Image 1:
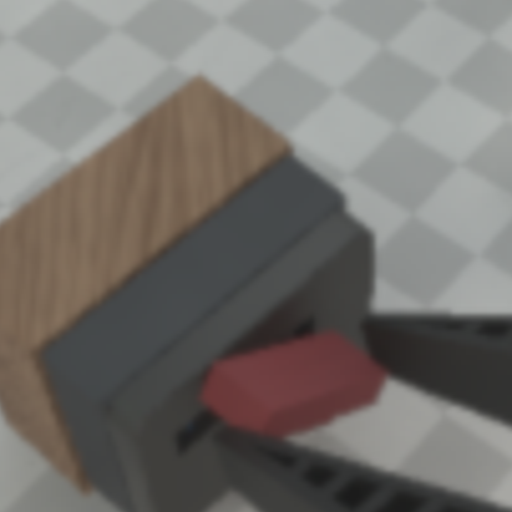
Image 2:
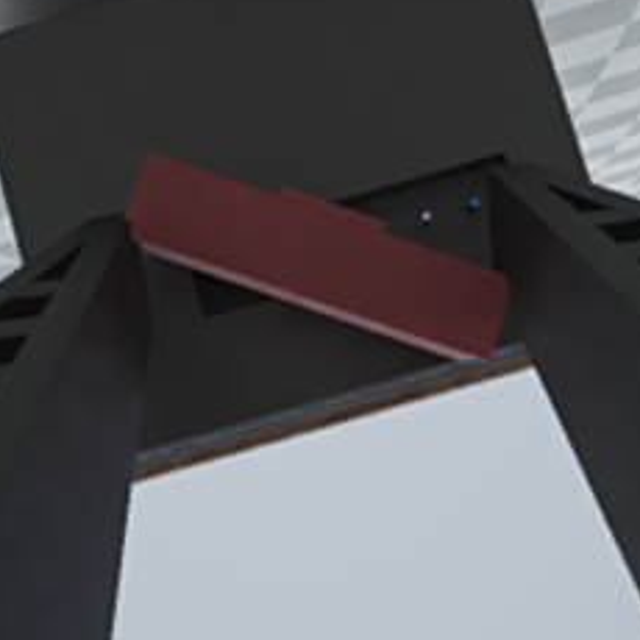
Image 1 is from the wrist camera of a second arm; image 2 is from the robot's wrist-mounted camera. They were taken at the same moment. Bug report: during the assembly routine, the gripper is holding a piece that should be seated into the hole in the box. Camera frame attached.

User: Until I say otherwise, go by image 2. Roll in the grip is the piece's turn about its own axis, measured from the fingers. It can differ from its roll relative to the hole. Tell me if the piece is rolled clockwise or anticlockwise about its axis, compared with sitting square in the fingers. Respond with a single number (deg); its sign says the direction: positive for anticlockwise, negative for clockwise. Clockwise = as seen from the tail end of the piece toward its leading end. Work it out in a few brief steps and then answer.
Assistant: Across its leading end, its midline runs from x=159, y=218 to x=473, y=327
Square in the fingers, that would run from x=151, y=293 to x=480, y=251
So it's rolled about 26° clockwise
=> -26
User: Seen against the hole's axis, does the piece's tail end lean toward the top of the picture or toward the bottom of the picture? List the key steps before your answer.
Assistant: Leading end at x=315, y=272
10 mm back along its center line: x=316, y=262
If it were straight, that would be at x=315, y=258
The difference has a component of 4.2 px toward the bottom of the picture
At about 9.07 px/mm, that's 4.2 / 9.07 = 0.5 mm
Its tail end leans asin(0.5 / 10) = 3° that way, so its leading end points toward the top of the picture
=> down
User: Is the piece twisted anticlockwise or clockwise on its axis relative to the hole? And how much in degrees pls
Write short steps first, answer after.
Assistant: Across its leading end, its midline runs from x=159, y=218 to x=473, y=327
Matched to the hole, that would run from x=156, y=318 to x=475, y=226
So it's rolled about 35° clockwise
=> clockwise, 35°
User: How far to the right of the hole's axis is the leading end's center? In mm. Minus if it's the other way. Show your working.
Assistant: Leading end at x=315, y=272, hole at x=354, y=235
Gap along the axis ≈ 0.9 mm
Pushed straight in, it lands at x=315, y=273
Its miss has a component of 39.0 px to the left
Scale that way ≈ 8.46 px/mm
Offset = 39.0 / 8.46 = 4.6 mm
=> -4.6
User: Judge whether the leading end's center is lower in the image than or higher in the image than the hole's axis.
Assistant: lower
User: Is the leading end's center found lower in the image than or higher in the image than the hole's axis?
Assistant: lower
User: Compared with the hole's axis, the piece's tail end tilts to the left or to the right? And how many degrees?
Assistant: right, 1°
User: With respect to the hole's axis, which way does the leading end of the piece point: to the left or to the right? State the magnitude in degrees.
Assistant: left, 1°
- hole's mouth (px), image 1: x=247, y=384
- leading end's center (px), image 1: x=269, y=361
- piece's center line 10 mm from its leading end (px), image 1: x=303, y=389
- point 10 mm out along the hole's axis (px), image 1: x=281, y=413
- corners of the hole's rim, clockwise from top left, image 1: x=174, y=435, x=313, y=313, x=315, y=337, x=179, y=457
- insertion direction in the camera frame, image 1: [-0.73, -0.58, 0.35]
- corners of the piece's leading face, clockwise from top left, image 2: x=171, y=184, x=485, y=292, x=461, y=361, x=147, y=251
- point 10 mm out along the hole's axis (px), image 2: x=357, y=218
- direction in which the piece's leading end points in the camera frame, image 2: [0.01, 0.06, 1.00]
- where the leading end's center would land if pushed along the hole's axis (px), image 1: x=266, y=359
